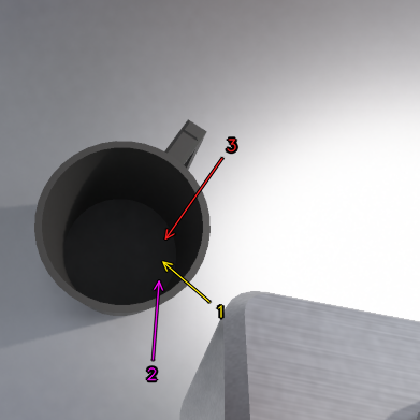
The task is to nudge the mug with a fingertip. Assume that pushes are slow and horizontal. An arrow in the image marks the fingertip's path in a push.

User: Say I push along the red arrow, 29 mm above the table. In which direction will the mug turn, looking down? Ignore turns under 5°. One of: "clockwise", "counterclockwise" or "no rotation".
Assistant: clockwise
